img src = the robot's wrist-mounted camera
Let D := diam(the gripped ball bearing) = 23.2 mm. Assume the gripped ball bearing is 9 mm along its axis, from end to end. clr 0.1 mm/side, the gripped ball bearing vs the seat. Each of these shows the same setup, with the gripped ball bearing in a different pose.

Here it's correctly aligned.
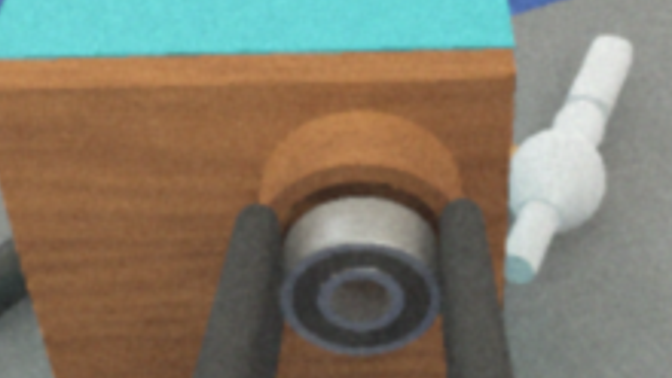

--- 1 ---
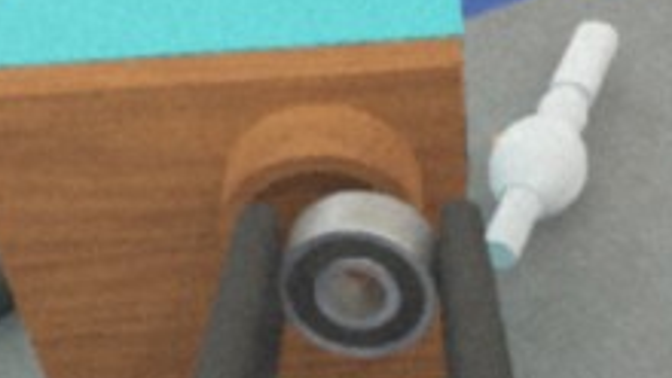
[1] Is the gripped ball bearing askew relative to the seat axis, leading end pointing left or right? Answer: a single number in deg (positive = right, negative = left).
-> 8
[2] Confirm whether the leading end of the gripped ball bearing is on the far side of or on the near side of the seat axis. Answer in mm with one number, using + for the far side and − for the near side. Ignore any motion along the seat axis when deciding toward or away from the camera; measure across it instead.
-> -2.5
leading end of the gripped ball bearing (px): (365, 257)

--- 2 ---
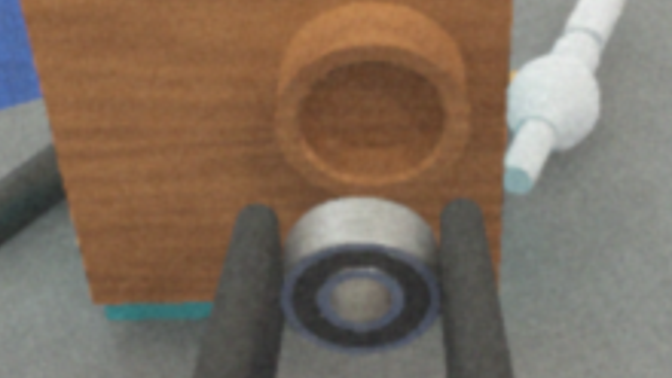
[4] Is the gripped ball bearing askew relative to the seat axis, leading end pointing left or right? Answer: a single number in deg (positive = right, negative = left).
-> 0
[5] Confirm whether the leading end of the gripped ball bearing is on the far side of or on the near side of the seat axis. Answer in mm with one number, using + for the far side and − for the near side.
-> 4.7
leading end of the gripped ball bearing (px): (361, 257)

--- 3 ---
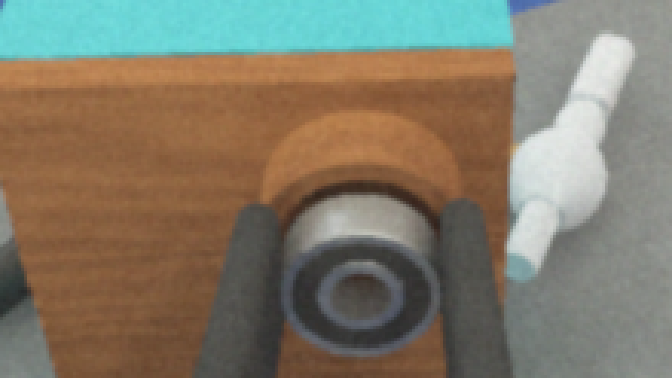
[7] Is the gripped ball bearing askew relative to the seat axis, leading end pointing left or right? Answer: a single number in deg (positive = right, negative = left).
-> 0
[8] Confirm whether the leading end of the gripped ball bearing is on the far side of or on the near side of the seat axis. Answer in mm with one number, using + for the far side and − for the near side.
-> -0.1
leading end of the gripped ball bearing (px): (361, 257)

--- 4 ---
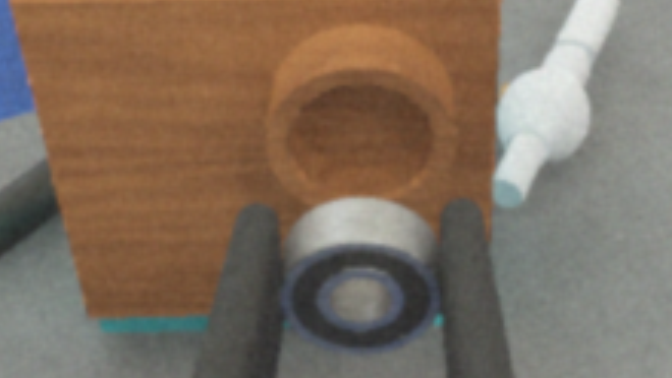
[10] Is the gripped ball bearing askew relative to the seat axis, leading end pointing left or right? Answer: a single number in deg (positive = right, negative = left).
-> 0
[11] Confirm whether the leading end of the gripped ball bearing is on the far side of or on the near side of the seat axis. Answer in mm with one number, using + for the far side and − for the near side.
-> 0.0
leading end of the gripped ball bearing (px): (361, 257)

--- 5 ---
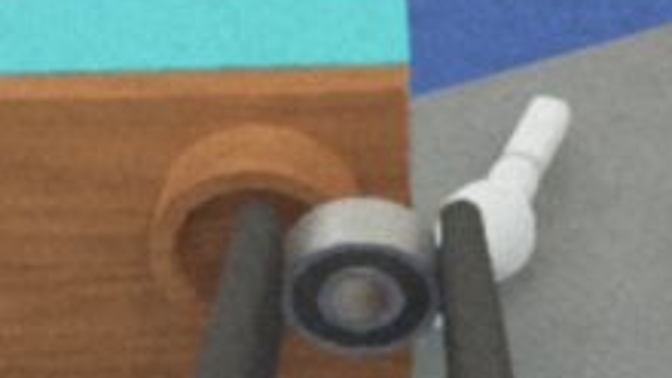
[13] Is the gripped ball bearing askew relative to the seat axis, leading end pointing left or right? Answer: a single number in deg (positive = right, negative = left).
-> 0
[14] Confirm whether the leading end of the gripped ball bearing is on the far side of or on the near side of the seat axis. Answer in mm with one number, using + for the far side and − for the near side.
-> -2.7
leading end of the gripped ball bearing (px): (361, 257)

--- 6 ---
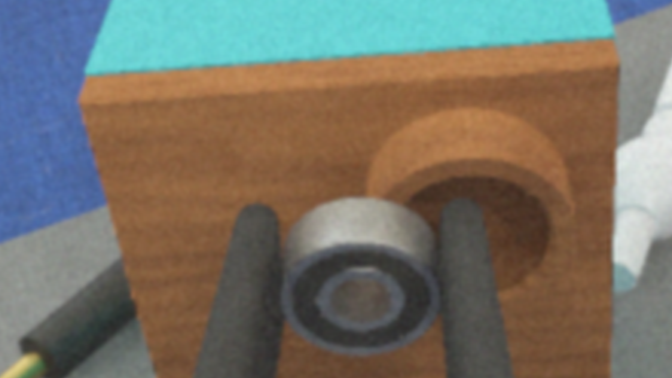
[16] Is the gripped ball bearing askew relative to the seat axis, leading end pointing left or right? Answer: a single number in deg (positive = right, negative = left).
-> -1
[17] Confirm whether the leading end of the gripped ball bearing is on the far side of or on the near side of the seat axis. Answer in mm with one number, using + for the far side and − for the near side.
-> 1.2
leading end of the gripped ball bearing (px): (361, 257)

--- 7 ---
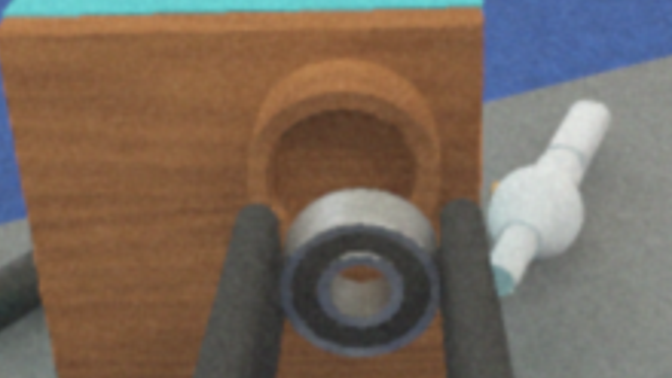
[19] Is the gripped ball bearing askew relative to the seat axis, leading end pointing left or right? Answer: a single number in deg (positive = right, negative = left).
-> 0
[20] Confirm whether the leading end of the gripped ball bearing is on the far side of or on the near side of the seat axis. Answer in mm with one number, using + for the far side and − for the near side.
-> 2.0
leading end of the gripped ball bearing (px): (361, 257)
